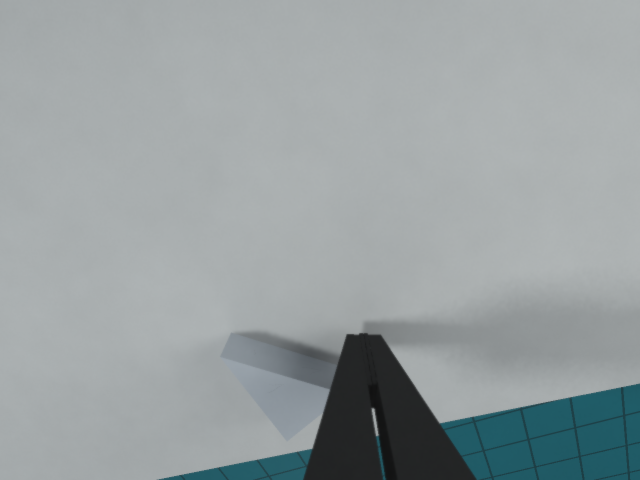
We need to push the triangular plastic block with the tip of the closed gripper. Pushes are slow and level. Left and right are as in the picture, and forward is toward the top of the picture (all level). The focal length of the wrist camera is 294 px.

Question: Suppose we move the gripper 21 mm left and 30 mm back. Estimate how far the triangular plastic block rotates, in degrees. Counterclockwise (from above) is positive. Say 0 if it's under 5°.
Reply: -33

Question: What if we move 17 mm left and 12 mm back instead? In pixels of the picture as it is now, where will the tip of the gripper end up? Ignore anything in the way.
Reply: (329, 361)

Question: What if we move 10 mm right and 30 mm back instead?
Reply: (378, 387)

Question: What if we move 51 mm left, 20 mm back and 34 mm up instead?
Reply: (254, 432)

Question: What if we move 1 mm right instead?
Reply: (364, 343)

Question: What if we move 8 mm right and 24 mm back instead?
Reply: (375, 379)
